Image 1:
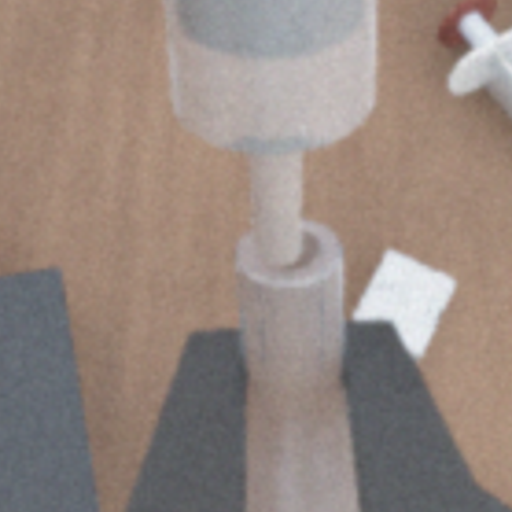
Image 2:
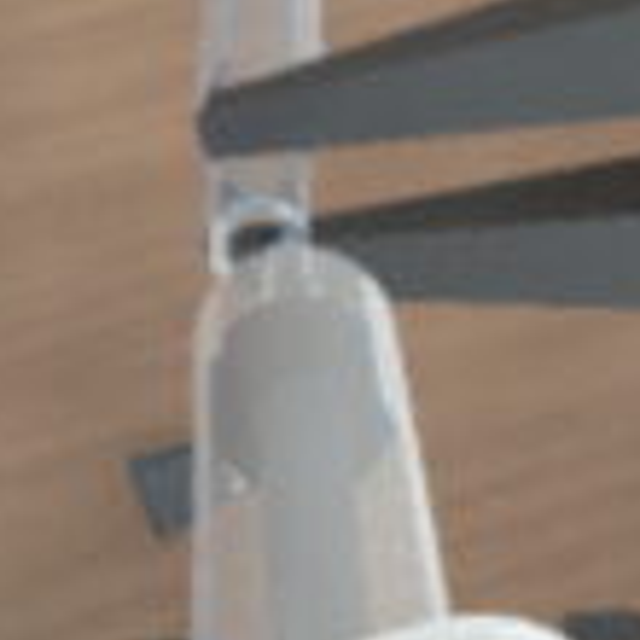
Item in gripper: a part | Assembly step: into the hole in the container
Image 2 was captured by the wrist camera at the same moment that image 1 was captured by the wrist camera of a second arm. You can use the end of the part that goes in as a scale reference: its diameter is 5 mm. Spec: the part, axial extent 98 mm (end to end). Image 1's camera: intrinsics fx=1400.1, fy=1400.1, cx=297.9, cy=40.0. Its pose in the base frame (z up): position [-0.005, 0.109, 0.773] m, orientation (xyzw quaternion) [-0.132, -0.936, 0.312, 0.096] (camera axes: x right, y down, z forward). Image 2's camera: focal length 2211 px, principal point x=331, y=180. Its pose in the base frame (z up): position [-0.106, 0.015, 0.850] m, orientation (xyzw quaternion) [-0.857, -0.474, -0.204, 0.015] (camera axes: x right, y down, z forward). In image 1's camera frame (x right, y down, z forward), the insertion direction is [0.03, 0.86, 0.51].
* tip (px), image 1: x=277, y=251
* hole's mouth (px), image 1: x=288, y=248
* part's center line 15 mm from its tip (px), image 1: x=273, y=116
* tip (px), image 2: x=288, y=260
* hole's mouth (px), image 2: x=256, y=247
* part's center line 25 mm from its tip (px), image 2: x=298, y=376
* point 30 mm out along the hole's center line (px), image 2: x=253, y=394
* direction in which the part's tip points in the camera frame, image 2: [-0.05, -0.35, 0.94]
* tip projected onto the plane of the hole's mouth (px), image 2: x=287, y=251
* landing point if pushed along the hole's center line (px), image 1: x=278, y=268
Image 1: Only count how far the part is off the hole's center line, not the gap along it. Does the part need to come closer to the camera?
No.
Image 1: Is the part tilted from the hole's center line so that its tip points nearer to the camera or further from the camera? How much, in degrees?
2 degrees further
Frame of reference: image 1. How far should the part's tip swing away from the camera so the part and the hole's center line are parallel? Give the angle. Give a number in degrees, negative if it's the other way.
-2
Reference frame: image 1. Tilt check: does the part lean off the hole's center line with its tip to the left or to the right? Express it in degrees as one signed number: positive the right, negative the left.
-1
